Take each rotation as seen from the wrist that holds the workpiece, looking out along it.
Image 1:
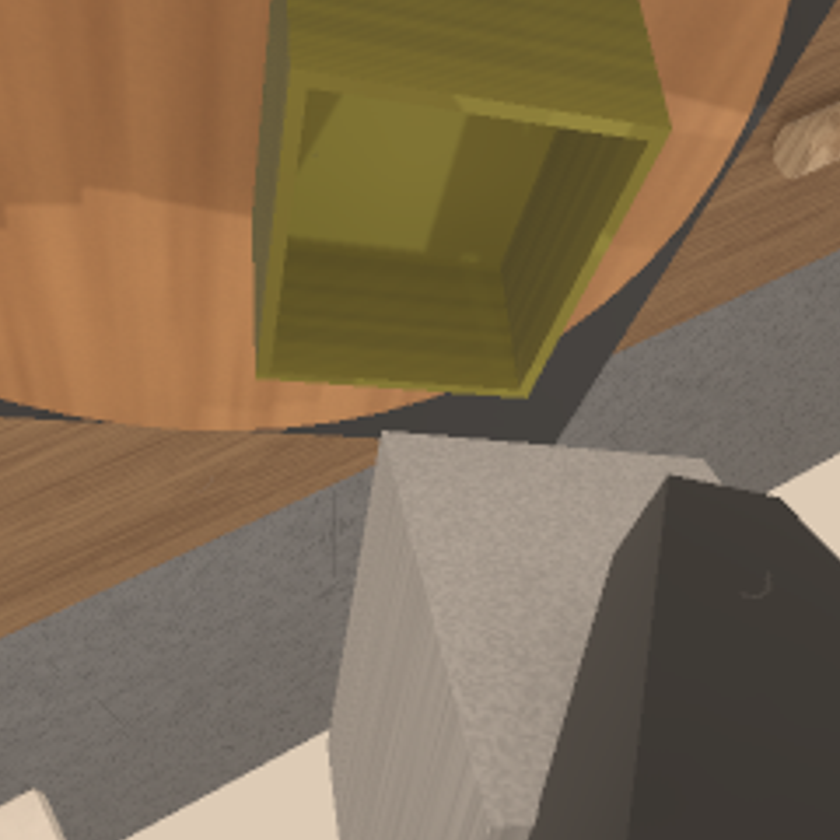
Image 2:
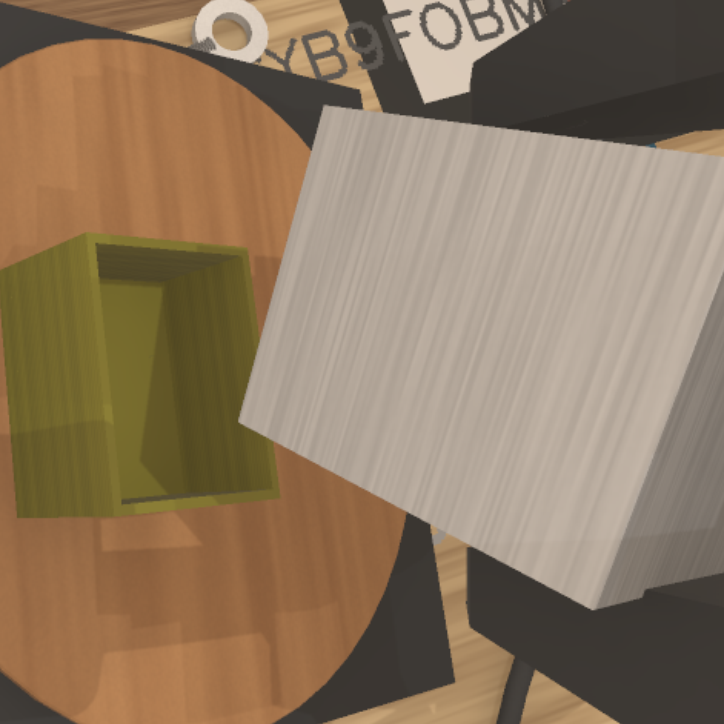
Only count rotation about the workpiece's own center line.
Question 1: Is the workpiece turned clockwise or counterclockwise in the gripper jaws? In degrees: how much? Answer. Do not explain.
counterclockwise, 1°
